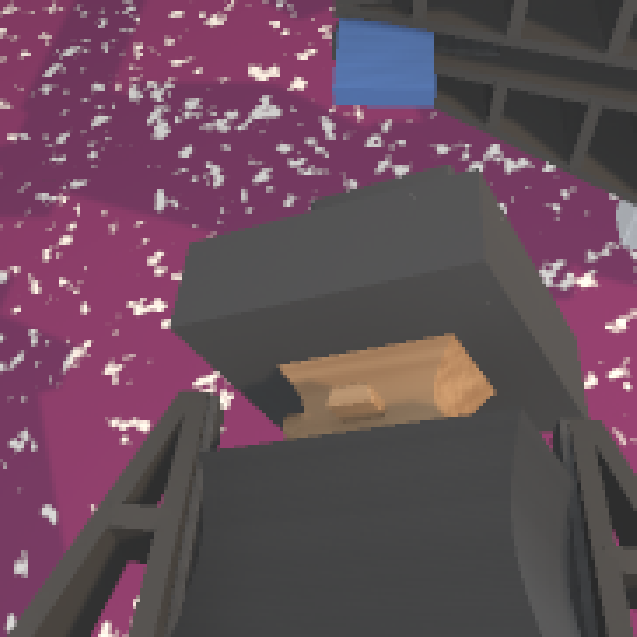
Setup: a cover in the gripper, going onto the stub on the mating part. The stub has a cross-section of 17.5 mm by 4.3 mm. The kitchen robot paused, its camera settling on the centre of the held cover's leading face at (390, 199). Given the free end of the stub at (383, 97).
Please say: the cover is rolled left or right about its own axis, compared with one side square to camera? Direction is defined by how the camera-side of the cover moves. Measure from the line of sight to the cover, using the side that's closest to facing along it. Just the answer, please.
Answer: left
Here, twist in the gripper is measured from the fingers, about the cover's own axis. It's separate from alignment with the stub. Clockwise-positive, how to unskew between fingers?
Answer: +25°
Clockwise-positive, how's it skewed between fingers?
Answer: -25°
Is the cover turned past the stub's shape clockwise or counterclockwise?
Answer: counterclockwise
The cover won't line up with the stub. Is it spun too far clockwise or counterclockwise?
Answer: It's spun 25° too far counterclockwise.
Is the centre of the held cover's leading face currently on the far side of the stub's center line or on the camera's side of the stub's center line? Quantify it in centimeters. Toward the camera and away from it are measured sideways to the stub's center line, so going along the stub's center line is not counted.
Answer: camera's side, 0.46 cm
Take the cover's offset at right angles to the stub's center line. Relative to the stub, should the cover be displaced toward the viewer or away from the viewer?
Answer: Away from the viewer
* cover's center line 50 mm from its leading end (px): (380, 577)
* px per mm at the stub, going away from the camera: 4.1
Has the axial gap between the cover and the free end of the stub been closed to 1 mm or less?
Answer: no
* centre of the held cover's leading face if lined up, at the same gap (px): (380, 217)
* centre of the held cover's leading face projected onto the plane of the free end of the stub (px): (393, 78)
